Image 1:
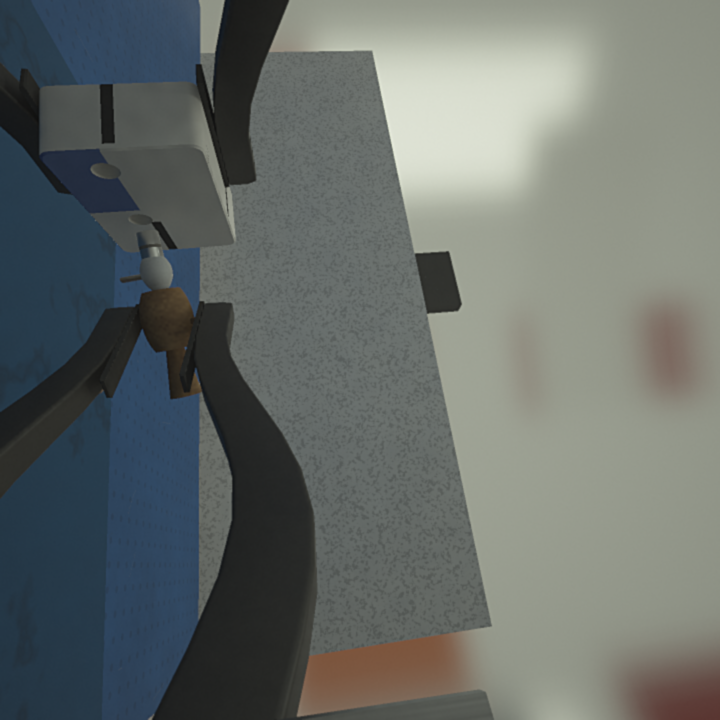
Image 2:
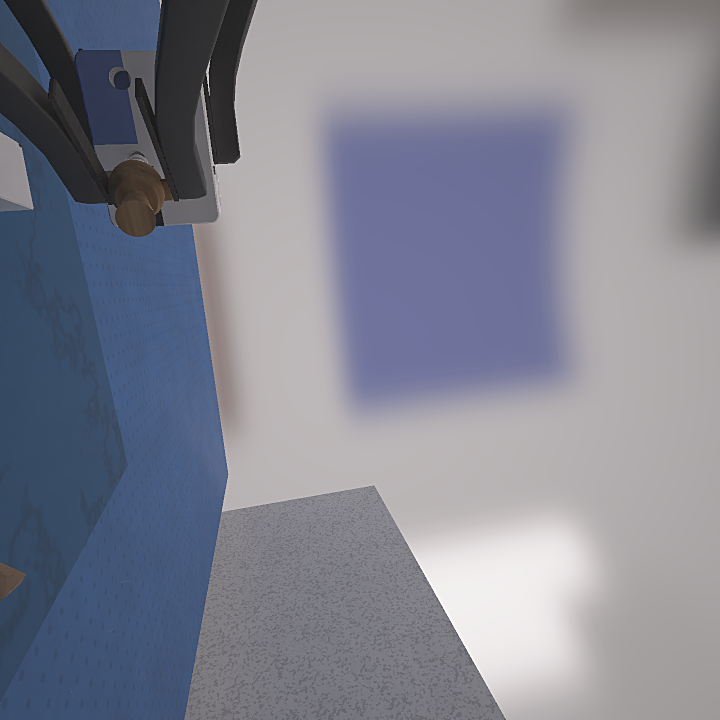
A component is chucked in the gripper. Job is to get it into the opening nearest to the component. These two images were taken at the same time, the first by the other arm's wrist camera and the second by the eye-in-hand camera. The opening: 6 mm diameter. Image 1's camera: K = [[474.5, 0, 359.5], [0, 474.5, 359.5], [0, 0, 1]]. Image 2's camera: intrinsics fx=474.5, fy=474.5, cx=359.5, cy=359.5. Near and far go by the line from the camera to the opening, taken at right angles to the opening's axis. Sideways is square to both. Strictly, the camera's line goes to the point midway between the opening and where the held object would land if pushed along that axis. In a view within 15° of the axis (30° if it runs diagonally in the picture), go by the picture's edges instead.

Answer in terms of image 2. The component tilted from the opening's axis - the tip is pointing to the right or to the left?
left
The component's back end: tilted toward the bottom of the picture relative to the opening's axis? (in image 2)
yes
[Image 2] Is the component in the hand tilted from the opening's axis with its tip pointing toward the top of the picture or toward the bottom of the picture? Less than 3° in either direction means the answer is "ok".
up
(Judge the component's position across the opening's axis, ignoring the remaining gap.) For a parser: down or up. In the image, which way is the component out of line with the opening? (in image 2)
down
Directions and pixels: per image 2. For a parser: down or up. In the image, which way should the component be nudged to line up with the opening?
up
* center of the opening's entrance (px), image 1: x=140, y=219
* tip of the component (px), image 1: x=146, y=232
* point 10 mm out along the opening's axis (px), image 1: x=142, y=254
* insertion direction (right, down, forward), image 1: [-0.13, -0.97, 0.18]
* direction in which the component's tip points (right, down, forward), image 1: [-0.19, -0.97, -0.12]
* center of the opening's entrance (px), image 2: x=136, y=161
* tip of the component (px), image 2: x=138, y=164
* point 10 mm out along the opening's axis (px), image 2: x=129, y=160
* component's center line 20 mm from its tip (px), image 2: x=137, y=184
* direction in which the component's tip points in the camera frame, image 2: [-0.33, -0.59, 0.74]
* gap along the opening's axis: 3.3 mm
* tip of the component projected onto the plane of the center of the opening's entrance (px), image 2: x=140, y=164
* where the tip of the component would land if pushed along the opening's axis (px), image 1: x=146, y=221
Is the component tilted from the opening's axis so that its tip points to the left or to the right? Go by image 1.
left
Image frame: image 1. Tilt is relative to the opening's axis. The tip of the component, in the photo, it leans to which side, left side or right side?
left
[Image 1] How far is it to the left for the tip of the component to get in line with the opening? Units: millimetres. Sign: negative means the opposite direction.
1.3
